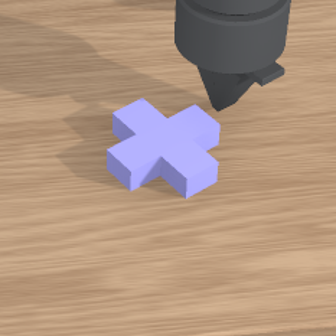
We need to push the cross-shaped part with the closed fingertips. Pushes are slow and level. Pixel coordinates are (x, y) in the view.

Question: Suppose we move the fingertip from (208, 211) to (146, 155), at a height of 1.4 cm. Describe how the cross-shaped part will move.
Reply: It slides, and turns clockwise by about 15° (seen from above).
